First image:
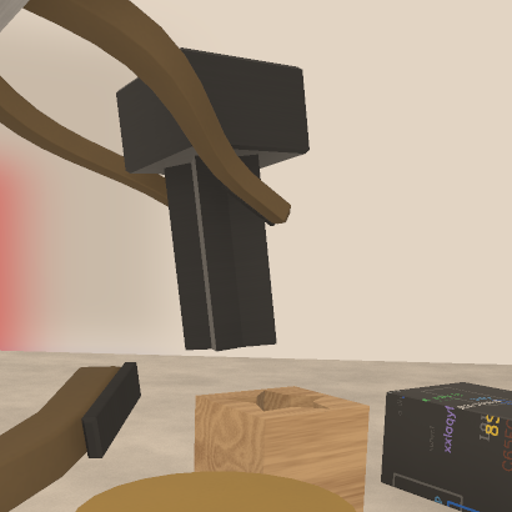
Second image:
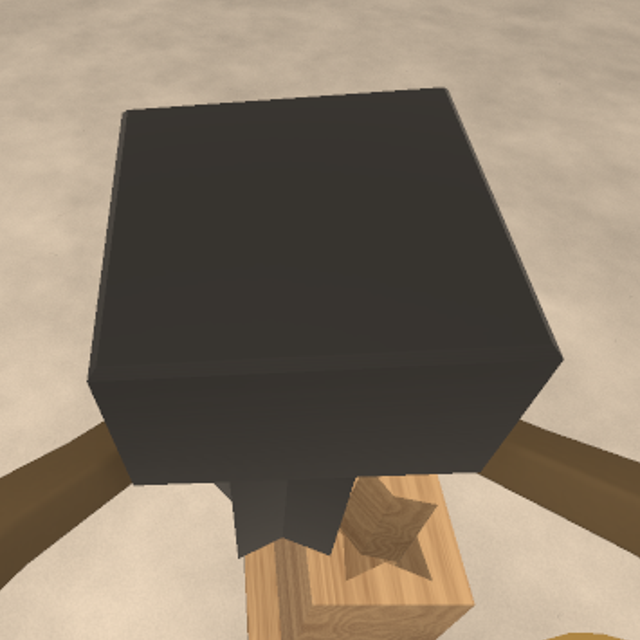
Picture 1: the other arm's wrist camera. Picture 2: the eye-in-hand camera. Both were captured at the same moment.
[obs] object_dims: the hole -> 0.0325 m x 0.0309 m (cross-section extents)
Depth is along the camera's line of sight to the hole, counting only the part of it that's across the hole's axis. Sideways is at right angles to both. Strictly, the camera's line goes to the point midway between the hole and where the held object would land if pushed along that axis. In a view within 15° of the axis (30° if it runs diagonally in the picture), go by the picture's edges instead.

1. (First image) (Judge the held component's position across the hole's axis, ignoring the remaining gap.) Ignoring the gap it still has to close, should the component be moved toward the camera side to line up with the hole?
Yes
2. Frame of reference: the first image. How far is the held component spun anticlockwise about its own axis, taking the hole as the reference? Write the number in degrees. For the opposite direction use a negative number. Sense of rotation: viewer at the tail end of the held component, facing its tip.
0.0
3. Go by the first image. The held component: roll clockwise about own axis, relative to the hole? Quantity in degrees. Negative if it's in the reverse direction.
0.0
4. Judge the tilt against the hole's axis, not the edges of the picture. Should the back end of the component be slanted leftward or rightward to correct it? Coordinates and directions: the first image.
It should be slanted rightward.
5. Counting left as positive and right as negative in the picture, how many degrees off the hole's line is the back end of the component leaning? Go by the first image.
7.7°
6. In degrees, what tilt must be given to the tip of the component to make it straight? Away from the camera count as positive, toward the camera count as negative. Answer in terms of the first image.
+1.5°
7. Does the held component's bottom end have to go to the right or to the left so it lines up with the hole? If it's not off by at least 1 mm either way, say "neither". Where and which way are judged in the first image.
right
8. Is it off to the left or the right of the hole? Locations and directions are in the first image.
left
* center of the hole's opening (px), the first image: [281, 400]
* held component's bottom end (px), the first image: [236, 345]
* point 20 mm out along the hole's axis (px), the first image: [284, 334]
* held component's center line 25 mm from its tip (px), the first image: [227, 268]
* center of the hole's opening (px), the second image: [377, 524]
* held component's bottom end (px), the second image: [279, 497]
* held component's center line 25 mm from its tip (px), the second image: [282, 447]
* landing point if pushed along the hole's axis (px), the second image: [272, 524]
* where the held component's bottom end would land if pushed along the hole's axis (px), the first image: [234, 386]
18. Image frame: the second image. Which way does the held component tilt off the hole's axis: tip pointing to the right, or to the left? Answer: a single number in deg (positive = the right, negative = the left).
2.5
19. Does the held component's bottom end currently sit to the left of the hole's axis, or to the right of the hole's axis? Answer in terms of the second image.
left
